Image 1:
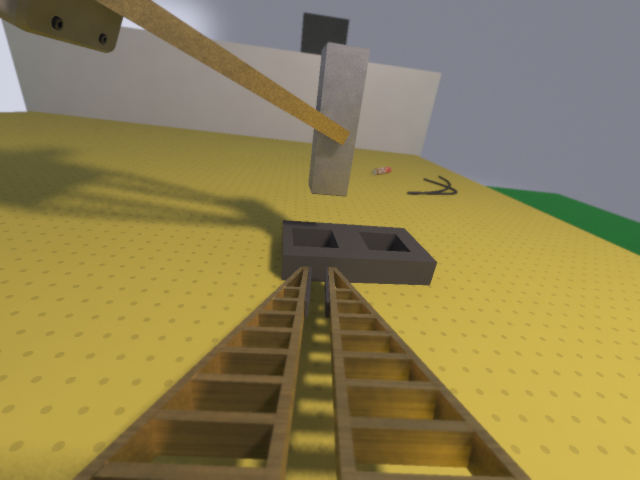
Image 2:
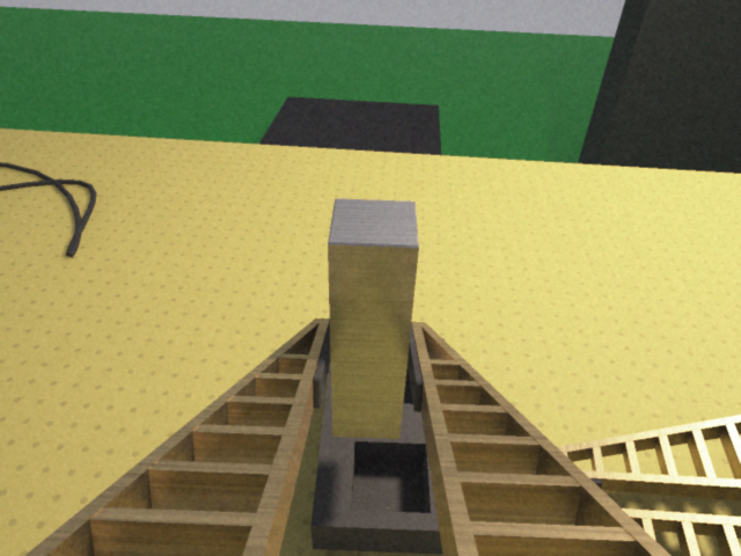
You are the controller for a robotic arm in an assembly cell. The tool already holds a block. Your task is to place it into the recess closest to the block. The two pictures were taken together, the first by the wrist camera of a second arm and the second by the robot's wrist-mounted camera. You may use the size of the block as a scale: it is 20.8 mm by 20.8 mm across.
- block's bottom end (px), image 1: [326, 190]
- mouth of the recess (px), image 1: [314, 237]
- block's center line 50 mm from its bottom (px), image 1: [338, 99]
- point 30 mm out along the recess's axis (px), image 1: [319, 190]
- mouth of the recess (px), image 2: [390, 475]
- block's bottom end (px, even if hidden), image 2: [367, 411]
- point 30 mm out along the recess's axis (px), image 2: [395, 422]
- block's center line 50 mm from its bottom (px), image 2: [371, 294]
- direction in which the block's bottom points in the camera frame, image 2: [-0.03, 0.79, 0.61]
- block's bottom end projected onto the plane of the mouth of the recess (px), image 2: [365, 460]
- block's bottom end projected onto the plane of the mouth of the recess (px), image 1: [321, 232]
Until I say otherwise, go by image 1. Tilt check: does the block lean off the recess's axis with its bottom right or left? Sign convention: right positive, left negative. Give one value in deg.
0
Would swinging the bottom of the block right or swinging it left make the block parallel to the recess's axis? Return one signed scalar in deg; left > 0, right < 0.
0
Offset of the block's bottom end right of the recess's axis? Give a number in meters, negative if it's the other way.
0.0039
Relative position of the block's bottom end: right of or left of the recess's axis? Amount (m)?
right, 0.0039 m
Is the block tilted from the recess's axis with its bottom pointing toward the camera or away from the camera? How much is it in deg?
0 degrees
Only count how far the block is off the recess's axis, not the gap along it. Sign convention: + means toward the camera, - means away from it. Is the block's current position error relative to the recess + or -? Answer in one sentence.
The error is -.
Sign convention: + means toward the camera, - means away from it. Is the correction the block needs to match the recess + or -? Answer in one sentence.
The correction is +.
